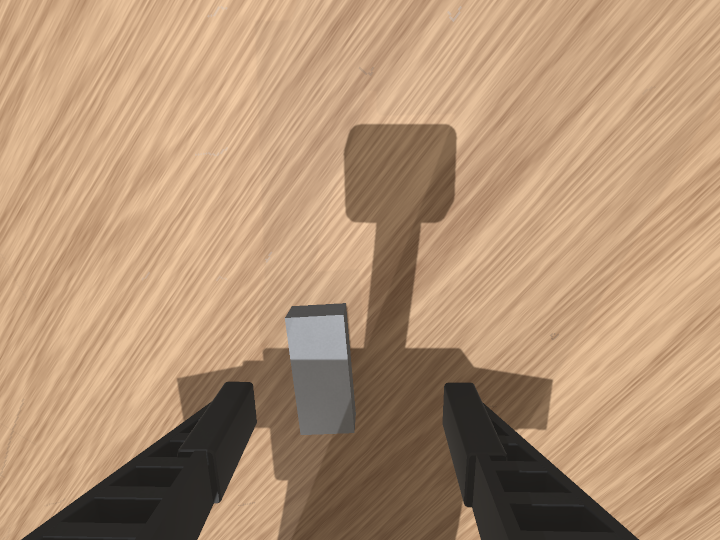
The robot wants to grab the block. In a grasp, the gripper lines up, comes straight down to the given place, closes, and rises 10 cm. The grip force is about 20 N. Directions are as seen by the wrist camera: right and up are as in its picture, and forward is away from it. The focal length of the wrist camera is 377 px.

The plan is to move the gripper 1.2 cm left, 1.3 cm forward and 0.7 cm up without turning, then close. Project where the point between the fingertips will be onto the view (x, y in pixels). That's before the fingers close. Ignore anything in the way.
[320, 375]

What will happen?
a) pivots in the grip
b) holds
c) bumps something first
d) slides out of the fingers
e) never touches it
b
